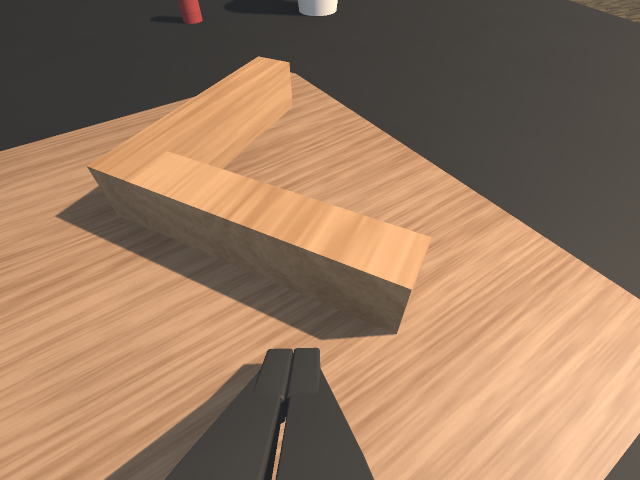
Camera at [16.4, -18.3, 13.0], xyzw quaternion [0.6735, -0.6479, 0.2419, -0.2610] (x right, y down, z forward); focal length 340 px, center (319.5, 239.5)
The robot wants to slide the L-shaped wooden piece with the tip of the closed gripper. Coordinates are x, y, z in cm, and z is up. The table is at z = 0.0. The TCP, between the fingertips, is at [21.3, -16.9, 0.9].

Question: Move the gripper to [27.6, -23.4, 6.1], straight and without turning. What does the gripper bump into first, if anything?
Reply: The L-shaped wooden piece

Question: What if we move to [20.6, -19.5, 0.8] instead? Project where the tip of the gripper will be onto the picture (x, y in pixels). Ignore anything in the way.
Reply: [365, 381]

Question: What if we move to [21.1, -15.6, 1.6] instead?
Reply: [253, 355]

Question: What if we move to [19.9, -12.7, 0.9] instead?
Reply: [166, 393]
